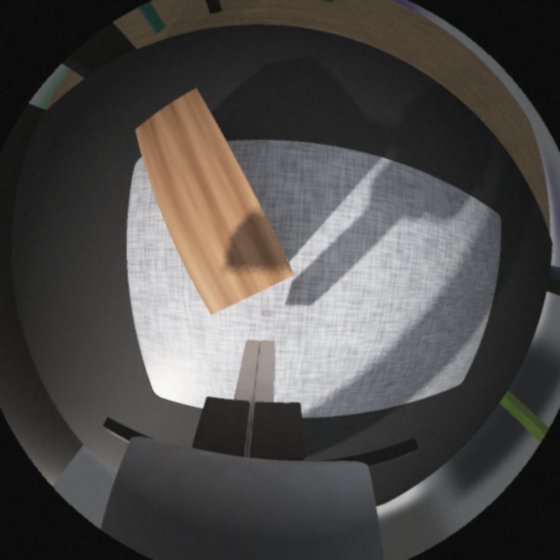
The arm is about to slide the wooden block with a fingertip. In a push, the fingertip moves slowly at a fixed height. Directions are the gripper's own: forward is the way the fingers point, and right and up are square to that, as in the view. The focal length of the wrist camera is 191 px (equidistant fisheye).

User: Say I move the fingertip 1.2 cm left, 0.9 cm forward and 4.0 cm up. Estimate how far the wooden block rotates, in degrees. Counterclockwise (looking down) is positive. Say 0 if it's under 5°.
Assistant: 0
